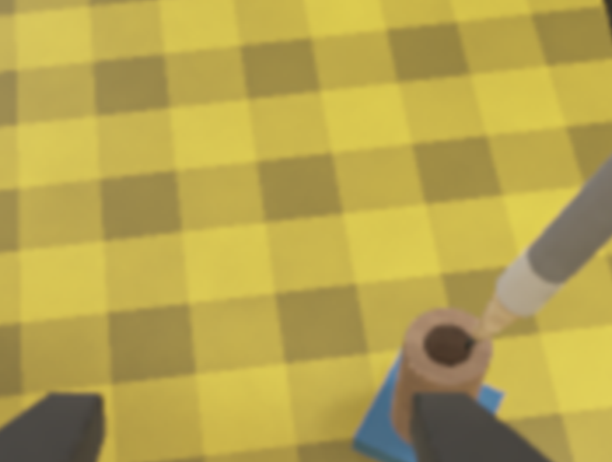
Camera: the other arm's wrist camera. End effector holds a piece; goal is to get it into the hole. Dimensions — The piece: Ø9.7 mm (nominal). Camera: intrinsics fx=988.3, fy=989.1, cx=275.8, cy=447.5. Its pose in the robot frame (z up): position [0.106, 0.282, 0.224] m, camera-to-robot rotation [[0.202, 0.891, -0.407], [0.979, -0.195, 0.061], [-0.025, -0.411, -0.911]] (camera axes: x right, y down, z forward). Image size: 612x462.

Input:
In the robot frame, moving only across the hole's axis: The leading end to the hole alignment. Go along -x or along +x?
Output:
-x

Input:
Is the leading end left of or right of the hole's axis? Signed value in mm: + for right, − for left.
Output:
3.8

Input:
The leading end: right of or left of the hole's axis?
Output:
Right

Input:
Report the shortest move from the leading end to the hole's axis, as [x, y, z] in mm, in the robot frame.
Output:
[-1.6, -3.5, 0.0]

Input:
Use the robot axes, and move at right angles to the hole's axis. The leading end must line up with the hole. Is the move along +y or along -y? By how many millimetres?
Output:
3.5 mm -y

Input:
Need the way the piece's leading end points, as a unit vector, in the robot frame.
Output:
[-0.10, -0.28, -0.96]

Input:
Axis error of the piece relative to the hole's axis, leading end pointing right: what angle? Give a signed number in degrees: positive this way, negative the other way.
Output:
-17

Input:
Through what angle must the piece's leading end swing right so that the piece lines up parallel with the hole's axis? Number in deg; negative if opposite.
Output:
17
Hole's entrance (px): x=448, y=344
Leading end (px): x=466, y=347
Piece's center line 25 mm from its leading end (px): x=524, y=287
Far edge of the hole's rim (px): x=454, y=324
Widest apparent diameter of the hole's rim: 51 px
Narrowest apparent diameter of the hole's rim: 43 px
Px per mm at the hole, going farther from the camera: 4.1
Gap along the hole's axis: 0.3 mm
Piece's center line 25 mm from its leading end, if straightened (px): x=486, y=280
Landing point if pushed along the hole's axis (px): x=466, y=348
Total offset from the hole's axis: 3.8 mm
